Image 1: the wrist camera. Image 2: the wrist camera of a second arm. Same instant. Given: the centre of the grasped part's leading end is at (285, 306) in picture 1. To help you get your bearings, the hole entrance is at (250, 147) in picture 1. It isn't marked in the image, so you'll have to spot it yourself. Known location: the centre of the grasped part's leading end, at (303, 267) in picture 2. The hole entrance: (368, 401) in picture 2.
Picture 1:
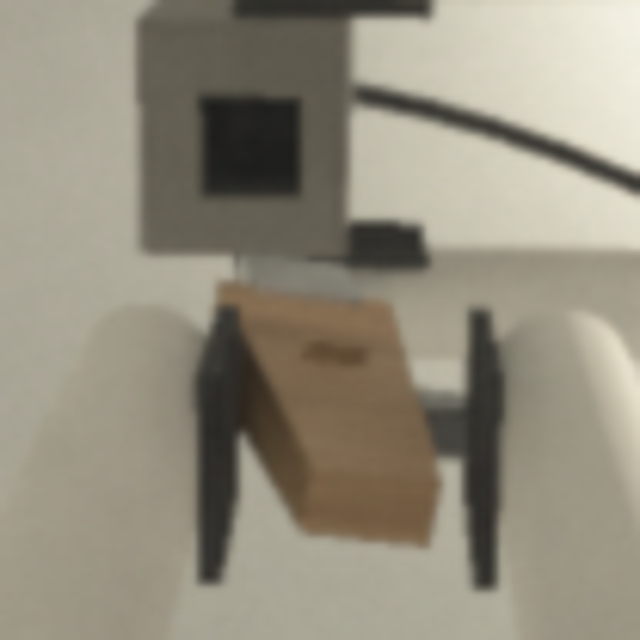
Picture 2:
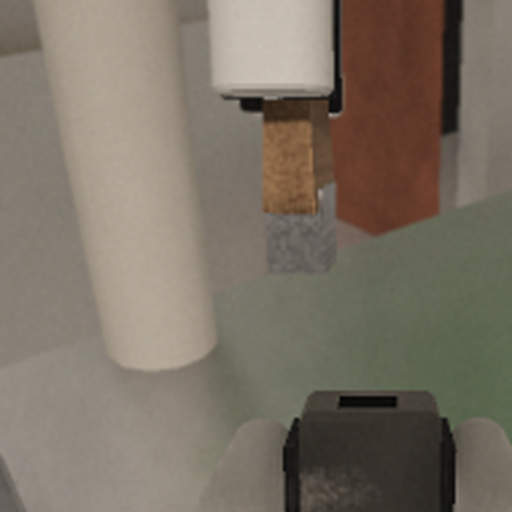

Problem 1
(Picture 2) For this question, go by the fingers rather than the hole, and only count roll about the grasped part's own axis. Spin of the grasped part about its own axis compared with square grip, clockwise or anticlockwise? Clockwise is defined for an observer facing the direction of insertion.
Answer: Clockwise
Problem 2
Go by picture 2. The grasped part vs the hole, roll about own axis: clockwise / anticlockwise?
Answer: Clockwise
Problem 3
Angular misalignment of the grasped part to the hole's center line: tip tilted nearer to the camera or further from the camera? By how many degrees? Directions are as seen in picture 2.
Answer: Further, 9 degrees
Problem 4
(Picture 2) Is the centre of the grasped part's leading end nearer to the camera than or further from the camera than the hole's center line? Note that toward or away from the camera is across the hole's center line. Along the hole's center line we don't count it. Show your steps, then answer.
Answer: Tip at (303, 267), hole at (368, 401)
Gap along the axis ≈ 21.6 mm
Pushed straight in, it lands at (306, 406)
Its miss has a component of 4.8 px nearer to the camera
Scale that way ≈ 1.28 px/mm
Offset = 4.8 / 1.28 = 3.8 mm
So: Nearer
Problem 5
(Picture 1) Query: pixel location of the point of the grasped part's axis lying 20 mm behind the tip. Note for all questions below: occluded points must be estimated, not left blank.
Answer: (313, 373)
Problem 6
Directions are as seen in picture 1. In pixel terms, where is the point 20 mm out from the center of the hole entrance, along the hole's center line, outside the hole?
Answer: (235, 188)
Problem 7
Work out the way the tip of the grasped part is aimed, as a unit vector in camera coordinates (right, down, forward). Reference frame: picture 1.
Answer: [-0.13, -0.30, 0.94]
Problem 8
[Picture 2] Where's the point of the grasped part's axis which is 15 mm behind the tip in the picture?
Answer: (299, 164)
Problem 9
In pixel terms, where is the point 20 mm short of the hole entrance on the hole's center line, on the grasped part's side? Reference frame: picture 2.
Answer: (367, 276)
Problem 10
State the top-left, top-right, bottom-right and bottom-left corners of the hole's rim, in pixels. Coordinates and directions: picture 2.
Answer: (339, 395), (396, 395), (397, 407), (337, 407)
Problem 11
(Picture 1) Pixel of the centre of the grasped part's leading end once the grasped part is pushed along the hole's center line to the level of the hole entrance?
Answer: (296, 250)
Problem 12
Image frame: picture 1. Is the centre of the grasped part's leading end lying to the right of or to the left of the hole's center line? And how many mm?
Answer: Right, 4.2 mm
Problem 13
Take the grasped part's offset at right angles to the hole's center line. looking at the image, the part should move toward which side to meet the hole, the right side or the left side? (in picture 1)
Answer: the left side
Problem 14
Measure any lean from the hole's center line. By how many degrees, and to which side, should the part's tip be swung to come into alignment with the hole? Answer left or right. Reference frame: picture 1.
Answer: 9 degrees, right
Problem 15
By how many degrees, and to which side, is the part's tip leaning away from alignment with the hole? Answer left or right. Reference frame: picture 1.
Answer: 9 degrees, left
